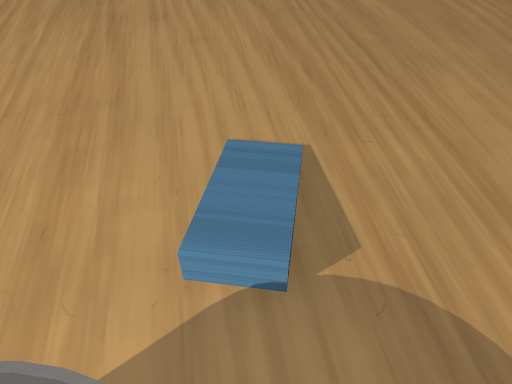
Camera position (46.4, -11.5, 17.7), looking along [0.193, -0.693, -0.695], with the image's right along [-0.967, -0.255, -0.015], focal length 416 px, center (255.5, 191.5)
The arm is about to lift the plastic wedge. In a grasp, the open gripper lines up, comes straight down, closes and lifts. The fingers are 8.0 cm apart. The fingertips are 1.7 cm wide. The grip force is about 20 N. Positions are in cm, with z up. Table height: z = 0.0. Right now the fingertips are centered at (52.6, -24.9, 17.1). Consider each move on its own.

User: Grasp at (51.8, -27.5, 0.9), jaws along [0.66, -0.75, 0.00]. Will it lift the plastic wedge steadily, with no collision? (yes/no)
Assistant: no

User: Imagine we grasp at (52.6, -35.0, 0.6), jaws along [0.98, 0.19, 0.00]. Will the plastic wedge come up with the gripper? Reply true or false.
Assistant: false

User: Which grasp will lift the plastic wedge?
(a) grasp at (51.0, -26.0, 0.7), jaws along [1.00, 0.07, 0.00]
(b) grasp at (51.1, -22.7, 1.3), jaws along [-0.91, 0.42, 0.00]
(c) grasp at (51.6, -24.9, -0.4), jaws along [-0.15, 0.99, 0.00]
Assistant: (a)

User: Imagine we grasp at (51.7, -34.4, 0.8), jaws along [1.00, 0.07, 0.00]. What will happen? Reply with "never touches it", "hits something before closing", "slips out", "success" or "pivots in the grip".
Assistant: never touches it

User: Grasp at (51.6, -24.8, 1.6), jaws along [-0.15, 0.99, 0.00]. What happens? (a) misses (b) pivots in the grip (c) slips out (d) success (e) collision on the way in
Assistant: c

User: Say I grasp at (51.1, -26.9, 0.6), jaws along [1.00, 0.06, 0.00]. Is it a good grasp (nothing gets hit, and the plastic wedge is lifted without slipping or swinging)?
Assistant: Yes.

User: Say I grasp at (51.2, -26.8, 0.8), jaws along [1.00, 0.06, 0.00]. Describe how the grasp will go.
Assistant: It's held firmly, and lifts cleanly.

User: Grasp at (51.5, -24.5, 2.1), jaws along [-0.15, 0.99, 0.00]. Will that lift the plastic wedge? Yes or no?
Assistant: No

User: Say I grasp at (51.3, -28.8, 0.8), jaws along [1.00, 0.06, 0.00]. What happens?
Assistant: It's held firmly, and lifts cleanly.

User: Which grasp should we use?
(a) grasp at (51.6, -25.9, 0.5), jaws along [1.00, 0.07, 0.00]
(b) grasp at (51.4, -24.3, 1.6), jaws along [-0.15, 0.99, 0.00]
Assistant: (a)

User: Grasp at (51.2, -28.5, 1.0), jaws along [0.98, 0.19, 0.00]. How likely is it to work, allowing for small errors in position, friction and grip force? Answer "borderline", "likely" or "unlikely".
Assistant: borderline
